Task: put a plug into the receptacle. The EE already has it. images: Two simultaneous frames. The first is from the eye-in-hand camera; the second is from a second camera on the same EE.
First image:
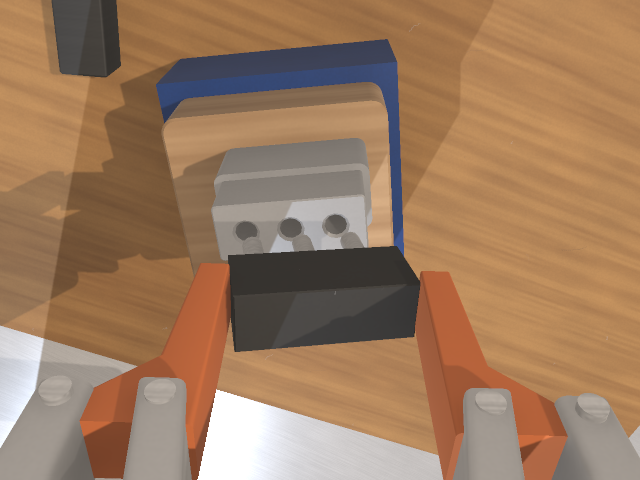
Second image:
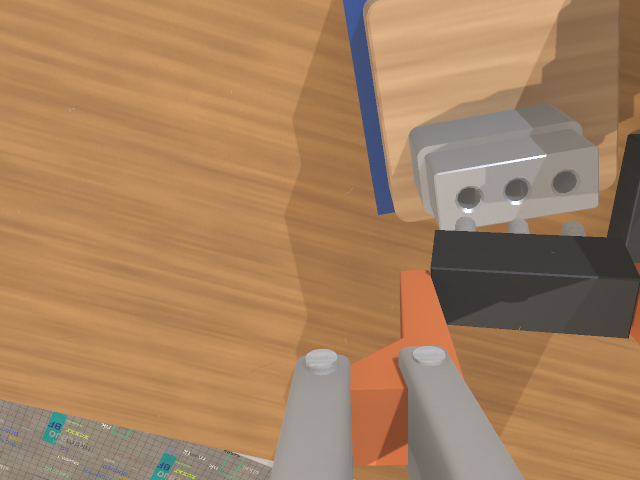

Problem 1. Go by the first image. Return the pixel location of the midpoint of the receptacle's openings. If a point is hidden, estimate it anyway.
(290, 229)

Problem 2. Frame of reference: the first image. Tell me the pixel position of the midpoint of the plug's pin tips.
(301, 242)

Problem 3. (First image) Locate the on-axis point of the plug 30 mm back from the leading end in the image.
(325, 310)

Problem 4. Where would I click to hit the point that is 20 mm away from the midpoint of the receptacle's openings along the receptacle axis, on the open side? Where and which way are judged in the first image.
(286, 268)

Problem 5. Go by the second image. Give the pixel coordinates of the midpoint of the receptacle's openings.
(517, 191)

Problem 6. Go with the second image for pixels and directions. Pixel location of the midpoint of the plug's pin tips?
(517, 227)

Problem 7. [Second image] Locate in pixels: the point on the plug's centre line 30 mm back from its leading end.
(527, 295)

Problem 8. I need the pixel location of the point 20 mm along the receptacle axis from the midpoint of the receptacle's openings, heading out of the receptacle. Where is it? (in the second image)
(541, 222)

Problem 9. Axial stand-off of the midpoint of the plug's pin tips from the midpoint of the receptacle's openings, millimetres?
13.9 mm

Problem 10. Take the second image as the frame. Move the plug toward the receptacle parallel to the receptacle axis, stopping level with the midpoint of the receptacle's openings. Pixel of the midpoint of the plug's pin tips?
(502, 205)

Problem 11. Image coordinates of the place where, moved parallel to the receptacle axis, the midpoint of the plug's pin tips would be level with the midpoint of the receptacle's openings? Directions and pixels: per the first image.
(303, 217)

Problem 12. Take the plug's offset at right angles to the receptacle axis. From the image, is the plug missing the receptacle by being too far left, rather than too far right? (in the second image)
Yes

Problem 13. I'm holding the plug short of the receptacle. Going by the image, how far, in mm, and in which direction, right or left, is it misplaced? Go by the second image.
3.1 mm, left

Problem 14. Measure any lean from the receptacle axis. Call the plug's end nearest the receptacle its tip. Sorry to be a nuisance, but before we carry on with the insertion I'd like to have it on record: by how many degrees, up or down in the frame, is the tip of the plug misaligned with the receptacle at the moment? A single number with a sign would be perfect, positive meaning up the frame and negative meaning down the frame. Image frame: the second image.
+3°

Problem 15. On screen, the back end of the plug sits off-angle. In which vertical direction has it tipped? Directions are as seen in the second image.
Down

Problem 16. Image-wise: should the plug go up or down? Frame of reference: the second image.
Up

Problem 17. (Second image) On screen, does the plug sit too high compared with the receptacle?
No

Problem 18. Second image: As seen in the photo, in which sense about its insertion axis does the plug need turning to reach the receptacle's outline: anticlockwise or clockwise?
anticlockwise

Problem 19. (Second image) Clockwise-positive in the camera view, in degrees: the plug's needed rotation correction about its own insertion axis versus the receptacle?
-8°

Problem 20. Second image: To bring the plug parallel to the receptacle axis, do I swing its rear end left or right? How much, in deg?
right, 11 degrees

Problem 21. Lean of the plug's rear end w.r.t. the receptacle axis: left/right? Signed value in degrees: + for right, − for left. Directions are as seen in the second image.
-11

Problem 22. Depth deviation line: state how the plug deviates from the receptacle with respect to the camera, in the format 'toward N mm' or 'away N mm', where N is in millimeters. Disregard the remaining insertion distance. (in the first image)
toward 3.9 mm

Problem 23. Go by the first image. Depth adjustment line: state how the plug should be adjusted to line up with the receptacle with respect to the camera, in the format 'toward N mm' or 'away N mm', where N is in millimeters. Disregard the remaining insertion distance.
away 3.9 mm
